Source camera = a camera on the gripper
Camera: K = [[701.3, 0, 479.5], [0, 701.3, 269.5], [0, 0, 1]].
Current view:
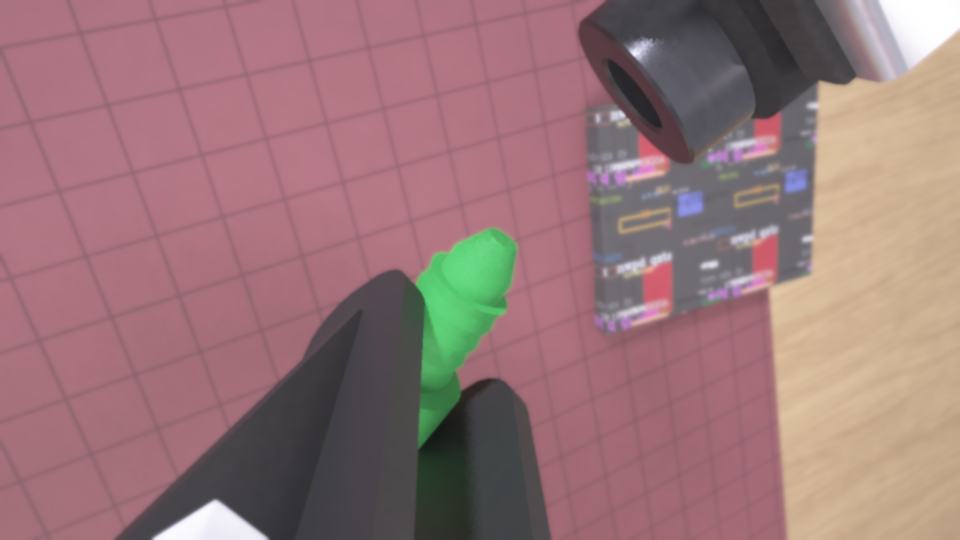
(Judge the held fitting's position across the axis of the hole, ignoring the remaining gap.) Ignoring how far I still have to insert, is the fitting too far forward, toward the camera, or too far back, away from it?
It's too far back.
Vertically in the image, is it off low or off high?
Low
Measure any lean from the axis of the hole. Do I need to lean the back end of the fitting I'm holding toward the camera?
Yes.
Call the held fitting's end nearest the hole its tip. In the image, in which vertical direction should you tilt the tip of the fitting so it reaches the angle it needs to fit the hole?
Down
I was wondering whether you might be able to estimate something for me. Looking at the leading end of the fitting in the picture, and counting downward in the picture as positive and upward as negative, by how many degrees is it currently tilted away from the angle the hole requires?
-14°
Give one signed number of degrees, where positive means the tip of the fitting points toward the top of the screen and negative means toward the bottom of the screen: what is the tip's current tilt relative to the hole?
14
